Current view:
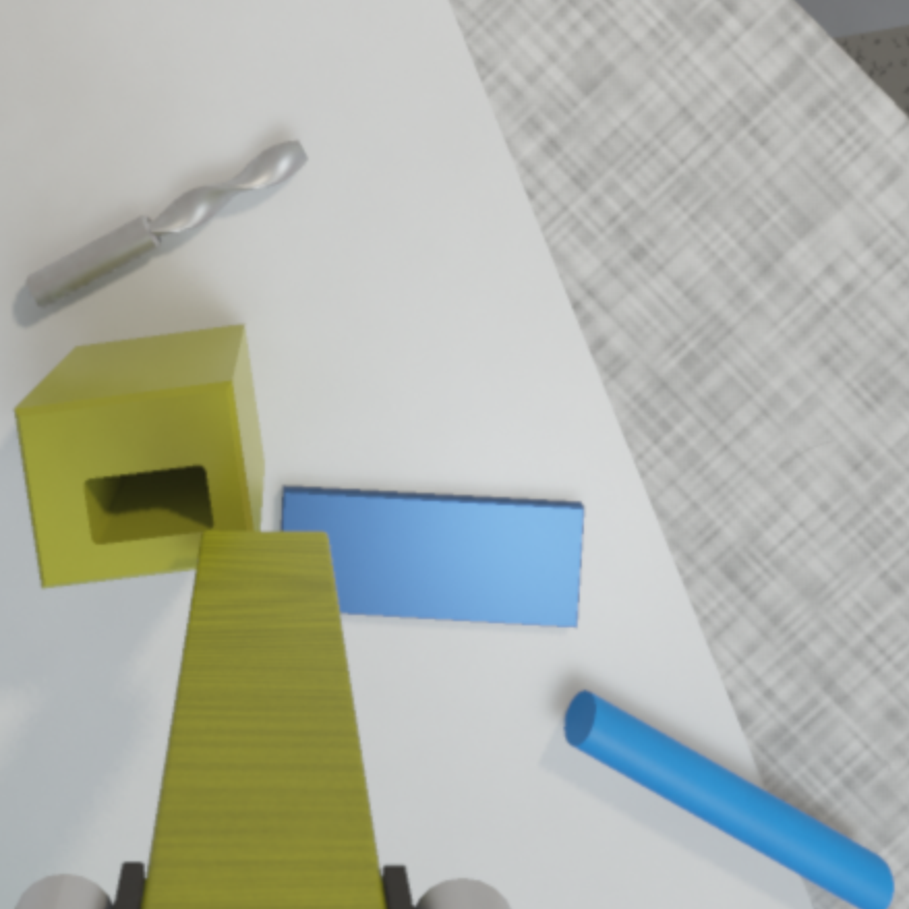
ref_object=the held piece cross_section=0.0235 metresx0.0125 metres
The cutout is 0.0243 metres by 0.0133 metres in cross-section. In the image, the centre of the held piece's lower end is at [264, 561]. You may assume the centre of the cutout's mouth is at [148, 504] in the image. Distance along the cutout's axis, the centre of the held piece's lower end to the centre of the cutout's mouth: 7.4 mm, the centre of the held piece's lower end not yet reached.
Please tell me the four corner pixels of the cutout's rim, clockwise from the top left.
[82, 479], [205, 463], [215, 530], [92, 545]

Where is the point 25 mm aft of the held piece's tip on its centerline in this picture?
[264, 635]

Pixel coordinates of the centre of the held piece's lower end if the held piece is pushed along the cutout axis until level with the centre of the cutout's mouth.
[265, 542]

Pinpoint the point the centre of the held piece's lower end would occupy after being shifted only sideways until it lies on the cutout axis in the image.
[142, 521]

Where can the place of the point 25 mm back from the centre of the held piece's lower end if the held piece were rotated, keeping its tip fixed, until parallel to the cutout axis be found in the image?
[260, 635]

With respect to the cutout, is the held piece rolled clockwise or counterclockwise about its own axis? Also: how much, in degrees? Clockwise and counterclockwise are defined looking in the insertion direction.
8 deg clockwise

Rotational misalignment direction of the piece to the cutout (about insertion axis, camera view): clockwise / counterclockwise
clockwise

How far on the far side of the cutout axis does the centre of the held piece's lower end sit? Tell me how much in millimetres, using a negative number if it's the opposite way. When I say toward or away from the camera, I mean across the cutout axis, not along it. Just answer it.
2.5

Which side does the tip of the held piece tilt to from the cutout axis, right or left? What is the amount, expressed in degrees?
1 deg left

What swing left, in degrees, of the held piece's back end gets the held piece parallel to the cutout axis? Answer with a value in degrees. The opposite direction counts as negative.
1

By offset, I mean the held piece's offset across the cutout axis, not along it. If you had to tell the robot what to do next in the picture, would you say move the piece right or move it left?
I'd say move it left.

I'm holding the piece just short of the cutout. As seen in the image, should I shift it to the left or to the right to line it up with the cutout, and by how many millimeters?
To the left, 23.7 mm

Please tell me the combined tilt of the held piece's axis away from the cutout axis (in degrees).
1
